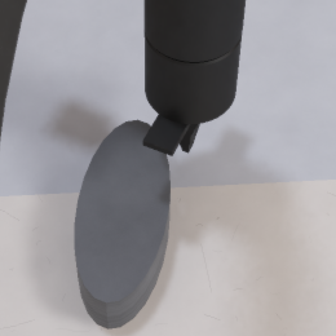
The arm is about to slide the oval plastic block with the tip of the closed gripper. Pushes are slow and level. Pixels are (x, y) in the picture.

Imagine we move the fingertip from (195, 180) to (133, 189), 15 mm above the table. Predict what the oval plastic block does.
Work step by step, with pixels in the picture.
In the picture, it goes mostly left.
The center of mass is at (123, 220).
The push's line passes above the center of mass.
Pushing left, above the center of mass, turns it counterclockwise.
Answer: It slides, and turns counterclockwise by about 20° (seen from above).
